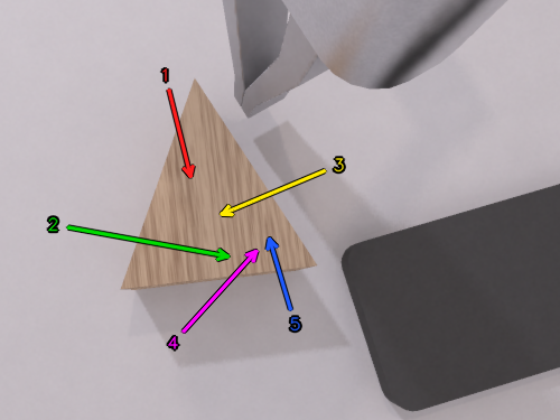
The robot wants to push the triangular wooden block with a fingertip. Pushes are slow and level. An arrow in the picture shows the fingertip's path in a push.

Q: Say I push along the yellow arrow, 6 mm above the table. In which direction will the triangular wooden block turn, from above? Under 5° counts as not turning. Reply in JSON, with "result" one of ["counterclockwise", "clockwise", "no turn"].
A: {"result": "no turn"}
